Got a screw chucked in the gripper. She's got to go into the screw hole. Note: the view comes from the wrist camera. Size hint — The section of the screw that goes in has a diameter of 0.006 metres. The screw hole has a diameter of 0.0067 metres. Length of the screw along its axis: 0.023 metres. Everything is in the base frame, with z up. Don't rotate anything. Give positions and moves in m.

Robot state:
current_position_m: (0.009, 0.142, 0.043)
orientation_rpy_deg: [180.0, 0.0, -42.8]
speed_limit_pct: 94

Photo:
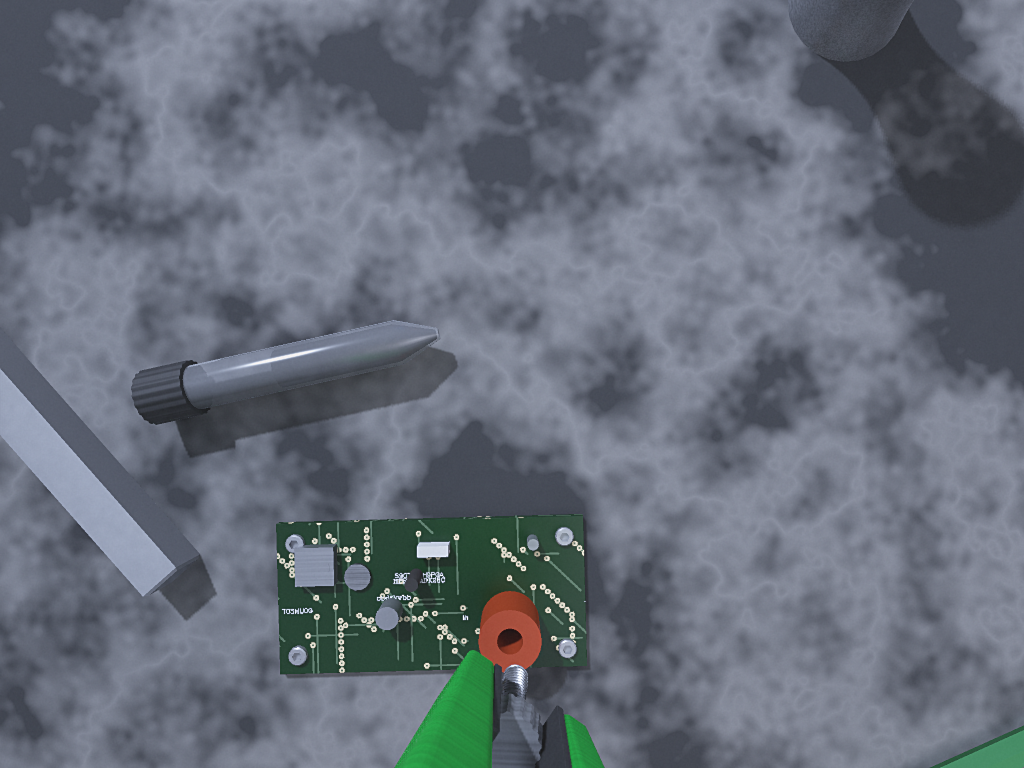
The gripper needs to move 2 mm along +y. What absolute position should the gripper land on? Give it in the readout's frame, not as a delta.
(0.009, 0.144, 0.043)
